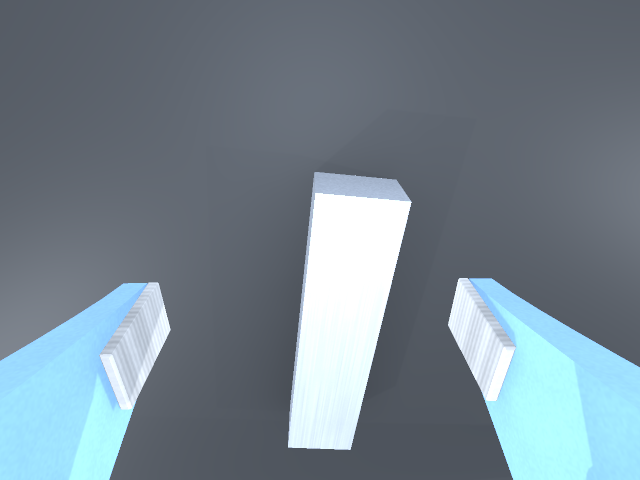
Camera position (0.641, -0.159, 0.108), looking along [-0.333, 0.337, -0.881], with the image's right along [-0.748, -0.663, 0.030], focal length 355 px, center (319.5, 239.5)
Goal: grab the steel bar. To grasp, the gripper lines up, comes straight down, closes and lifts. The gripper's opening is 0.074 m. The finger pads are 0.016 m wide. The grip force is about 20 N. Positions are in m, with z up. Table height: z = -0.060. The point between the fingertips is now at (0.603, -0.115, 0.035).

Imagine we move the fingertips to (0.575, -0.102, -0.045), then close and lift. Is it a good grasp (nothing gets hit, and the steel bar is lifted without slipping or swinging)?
No

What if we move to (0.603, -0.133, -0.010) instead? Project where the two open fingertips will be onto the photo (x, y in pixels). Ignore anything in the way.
(238, 192) and (447, 190)

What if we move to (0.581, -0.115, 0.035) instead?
(236, 346) and (500, 341)
